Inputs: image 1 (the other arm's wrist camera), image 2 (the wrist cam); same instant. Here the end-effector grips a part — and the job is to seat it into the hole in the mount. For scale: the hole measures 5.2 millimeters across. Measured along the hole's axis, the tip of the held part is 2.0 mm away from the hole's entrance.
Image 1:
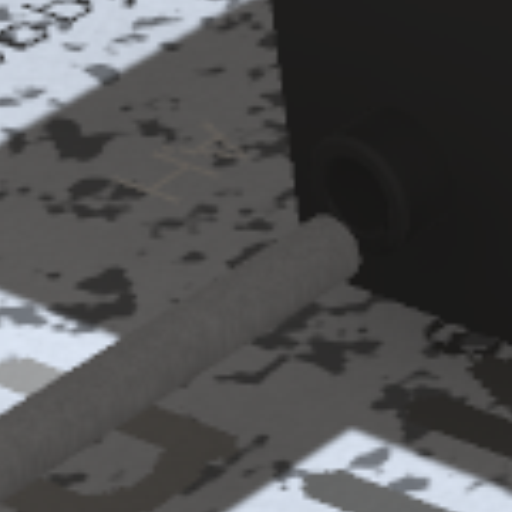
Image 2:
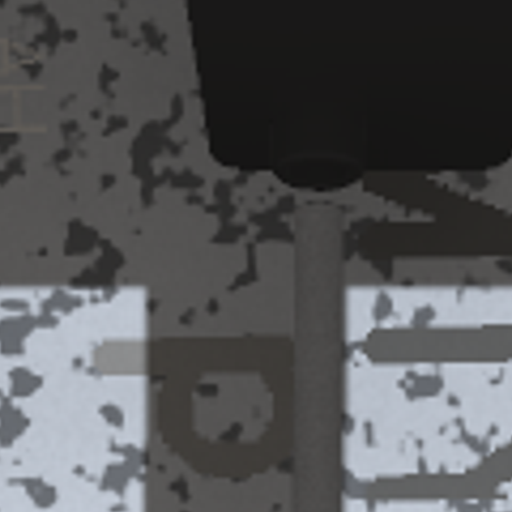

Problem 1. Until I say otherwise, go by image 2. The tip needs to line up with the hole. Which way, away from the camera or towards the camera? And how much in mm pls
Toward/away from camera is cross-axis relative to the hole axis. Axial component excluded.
2 mm towards
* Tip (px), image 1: (338,243)
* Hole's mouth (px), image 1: (355,197)
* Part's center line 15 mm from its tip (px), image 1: (174,347)
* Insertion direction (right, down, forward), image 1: [0.56, -0.49, 0.67]
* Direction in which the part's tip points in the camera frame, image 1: [0.56, -0.49, 0.67]
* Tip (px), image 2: (319,206)
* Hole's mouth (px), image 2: (318,174)
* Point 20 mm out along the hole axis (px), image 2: (317,399)
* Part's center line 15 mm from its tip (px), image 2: (317,372)
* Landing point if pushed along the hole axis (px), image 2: (319,185)
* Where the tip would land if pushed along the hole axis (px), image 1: (359,230)
